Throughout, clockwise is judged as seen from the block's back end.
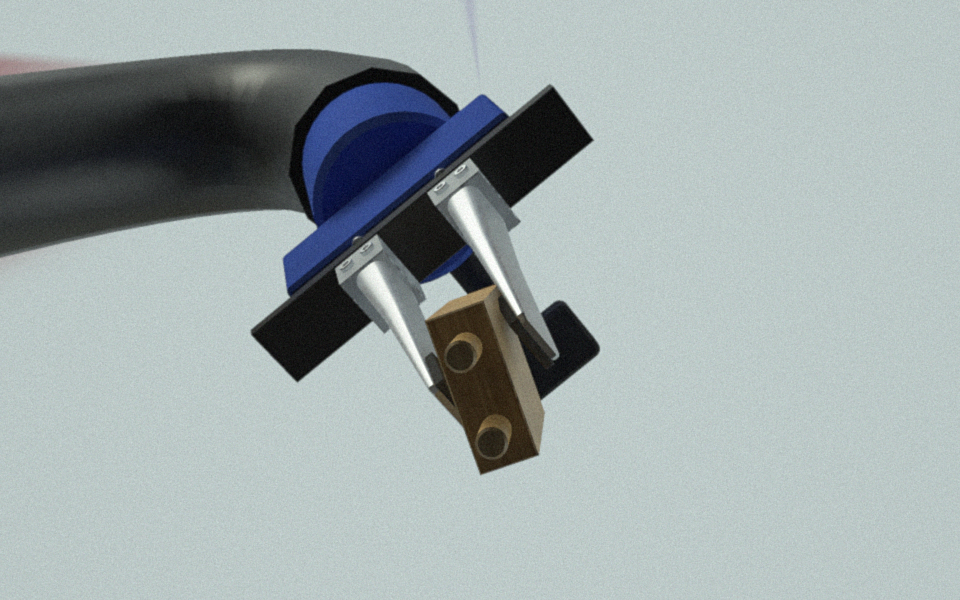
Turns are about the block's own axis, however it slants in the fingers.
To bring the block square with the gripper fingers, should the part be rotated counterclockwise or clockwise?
clockwise
